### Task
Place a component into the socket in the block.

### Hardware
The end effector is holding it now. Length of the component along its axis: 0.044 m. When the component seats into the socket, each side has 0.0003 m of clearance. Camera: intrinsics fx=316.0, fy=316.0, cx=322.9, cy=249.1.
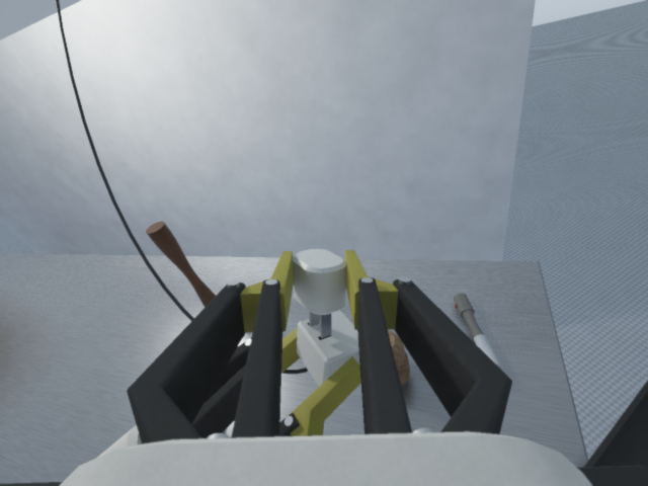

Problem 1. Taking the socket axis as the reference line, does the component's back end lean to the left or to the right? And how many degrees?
5° left
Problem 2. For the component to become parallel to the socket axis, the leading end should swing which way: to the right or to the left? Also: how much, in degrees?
5° left
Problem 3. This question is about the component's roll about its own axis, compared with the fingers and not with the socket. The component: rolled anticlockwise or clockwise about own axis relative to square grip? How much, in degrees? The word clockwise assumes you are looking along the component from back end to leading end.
30° anticlockwise
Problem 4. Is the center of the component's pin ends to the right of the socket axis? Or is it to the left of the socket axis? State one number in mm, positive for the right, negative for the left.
0.8
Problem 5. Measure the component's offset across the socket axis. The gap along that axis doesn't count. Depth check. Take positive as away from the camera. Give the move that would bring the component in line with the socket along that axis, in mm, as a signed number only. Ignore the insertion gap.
+2.1
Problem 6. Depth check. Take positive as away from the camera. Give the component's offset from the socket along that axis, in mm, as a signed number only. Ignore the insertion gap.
-2.1
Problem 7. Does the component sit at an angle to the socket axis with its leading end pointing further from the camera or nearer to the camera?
nearer
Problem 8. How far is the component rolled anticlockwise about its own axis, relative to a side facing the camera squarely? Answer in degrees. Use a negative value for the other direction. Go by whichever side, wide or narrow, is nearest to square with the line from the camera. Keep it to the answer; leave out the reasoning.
30
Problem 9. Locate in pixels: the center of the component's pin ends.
(320, 330)
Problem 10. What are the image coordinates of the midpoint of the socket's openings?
(318, 329)
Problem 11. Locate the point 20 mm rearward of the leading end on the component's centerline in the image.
(319, 299)
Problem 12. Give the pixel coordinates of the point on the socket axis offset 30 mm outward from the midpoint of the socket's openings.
(322, 286)
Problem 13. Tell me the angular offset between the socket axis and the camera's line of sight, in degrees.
48
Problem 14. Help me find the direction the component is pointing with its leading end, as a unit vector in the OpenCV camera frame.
[0.01, 0.94, 0.34]
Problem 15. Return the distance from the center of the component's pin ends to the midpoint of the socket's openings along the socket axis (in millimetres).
1.3
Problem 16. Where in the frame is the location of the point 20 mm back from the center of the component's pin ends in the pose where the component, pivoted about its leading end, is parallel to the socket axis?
(322, 302)
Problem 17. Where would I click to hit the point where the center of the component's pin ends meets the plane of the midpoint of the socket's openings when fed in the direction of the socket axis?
(320, 332)
